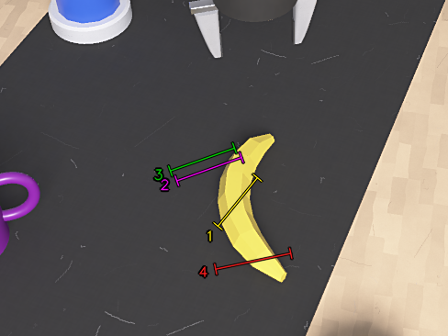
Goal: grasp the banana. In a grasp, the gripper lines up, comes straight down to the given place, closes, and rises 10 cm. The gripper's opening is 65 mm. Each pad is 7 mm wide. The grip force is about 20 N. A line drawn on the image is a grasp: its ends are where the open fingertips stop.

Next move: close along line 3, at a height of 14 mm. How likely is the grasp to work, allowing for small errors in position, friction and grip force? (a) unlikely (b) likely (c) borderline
a
